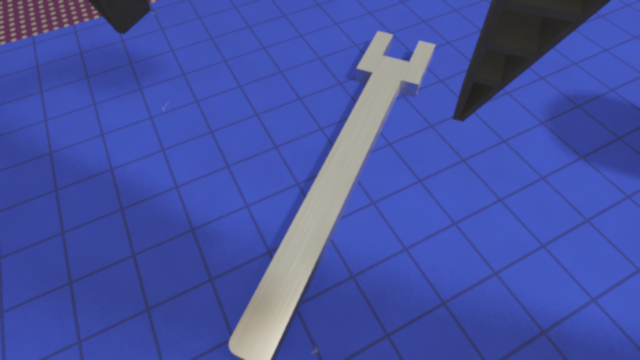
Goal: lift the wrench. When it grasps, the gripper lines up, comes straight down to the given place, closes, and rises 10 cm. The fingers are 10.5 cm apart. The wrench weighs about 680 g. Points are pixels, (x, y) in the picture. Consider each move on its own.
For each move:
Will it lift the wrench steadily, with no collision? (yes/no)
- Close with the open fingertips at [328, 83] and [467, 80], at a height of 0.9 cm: no
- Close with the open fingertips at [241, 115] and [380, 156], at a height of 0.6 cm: yes
